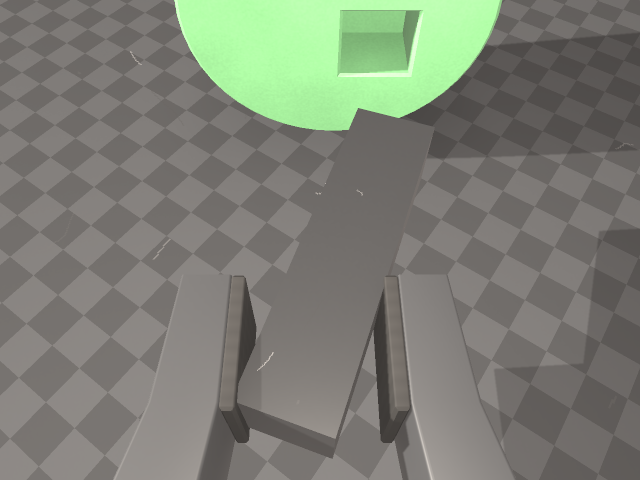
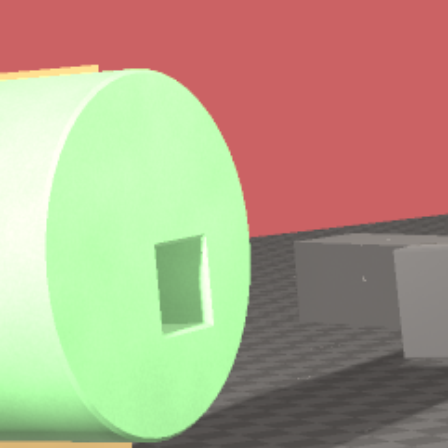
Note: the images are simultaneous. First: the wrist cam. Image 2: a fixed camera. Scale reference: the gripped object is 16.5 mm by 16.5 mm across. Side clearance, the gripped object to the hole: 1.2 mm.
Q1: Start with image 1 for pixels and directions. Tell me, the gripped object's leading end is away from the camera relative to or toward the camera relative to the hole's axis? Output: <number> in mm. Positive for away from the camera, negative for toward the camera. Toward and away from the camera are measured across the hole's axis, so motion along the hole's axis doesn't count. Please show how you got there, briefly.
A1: Image 1: tip at (391, 144), hole at (377, 45)
Image 2: tip at (326, 276), hole at (184, 285)
Let g be the gap along the axis, d the offset away from image 1's camera, and s the offset to the right in image 1
s ≈ 0.7 mm
In image 1 it looks 20.9 mm out along the axis: 0.61 g + 0.79 d = 20.9
In image 2 it looks -0.9 mm across the axis (down is positive): 0.96 d - 0.29 s = -0.9
Solving: g = 35.2 mm, d = -0.7 mm
=> -0.7
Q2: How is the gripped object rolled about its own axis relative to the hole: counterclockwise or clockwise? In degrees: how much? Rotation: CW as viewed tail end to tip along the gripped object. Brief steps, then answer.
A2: Across its tip, its midline runs from (355, 135) to (427, 153)
Matched to the hole, that would run from (355, 135) to (427, 153)
So it's rolled about 0°
=> 0°
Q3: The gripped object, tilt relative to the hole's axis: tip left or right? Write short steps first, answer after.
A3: Tip at (391, 144)
50 mm back along its center line: (316, 347)
If it were straight, that would be at (414, 362)
The difference has a component of 96.2 px left
At about 5.8 px/mm, that's 96.2 / 5.8 = 16.6 mm
Its tail end leans asin(16.6 / 50) = 19° that way, so its tip points right
=> Right
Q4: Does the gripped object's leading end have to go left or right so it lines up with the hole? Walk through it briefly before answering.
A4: Tip at (391, 144), hole at (377, 45)
Gap along the axis ≈ 35.3 mm
Pushed straight in, it lands at (380, 42)
Its miss has a component of 2.9 px right
Scale that way ≈ 3.92 px/mm
Offset = 2.9 / 3.92 = 0.7 mm
=> Left
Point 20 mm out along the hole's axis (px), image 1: (383, 99)
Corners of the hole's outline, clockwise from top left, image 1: (343, 13), (420, 13), (408, 74), (340, 74)
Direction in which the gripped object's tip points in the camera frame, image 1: [0.33, -0.80, 0.50]
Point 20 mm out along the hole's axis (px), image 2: (263, 283)
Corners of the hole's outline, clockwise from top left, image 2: (156, 247), (203, 237), (211, 322), (164, 335)
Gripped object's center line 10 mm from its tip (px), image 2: (358, 278)
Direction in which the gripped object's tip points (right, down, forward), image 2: [-0.61, 0.05, 0.79]
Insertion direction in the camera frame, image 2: [-0.84, 0.08, 0.54]
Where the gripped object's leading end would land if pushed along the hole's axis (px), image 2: (185, 281)
